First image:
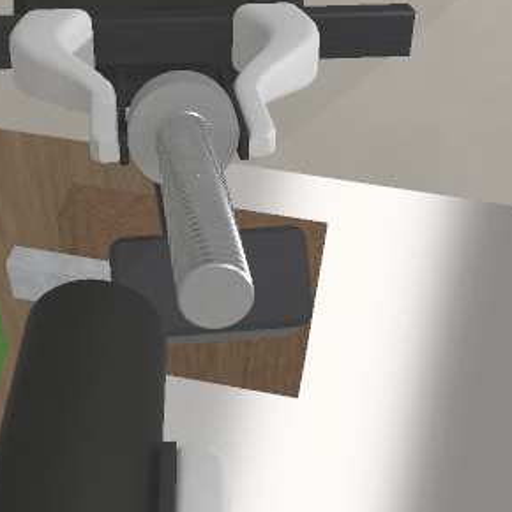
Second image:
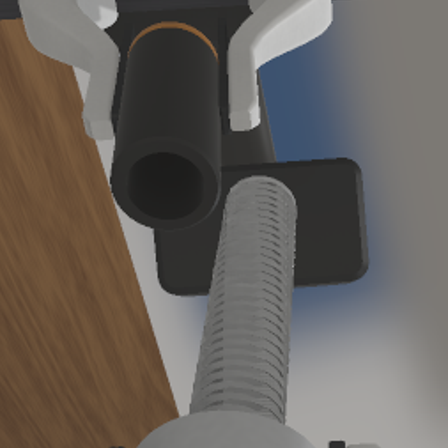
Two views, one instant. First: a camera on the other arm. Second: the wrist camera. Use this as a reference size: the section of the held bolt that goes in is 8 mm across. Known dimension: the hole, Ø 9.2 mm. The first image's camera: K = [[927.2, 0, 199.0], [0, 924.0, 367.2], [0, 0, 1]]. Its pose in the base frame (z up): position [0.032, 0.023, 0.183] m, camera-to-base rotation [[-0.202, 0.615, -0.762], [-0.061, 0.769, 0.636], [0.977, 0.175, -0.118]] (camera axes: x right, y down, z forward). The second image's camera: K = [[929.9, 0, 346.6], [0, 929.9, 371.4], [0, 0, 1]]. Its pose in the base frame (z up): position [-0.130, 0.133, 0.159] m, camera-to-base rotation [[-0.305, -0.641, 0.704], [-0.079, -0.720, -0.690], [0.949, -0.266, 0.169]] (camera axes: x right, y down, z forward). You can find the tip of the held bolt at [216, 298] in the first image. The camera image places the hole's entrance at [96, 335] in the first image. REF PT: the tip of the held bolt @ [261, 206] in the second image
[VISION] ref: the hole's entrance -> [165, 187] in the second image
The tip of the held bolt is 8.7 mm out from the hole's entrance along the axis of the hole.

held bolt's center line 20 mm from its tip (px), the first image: [198, 208]
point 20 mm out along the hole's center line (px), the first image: [112, 222]
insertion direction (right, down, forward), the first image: [0.00, 0.64, -0.77]
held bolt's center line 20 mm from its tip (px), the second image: [249, 314]
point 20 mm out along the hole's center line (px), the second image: [159, 292]
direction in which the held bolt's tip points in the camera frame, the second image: [-0.01, -0.64, 0.77]
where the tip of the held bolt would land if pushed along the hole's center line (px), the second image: [258, 164]
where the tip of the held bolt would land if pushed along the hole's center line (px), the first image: [217, 352]
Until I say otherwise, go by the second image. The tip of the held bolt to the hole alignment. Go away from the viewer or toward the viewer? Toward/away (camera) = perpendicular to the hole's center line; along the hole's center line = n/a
away
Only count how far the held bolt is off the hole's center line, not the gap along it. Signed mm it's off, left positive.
-11 mm
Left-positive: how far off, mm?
-11 mm
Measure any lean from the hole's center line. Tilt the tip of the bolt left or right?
Left
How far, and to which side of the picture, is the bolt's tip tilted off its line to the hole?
6° to the right
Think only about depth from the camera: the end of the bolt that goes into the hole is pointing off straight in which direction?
Away from the camera
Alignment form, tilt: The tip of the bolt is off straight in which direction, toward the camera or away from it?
The tip is off straight by 3° away from the camera.
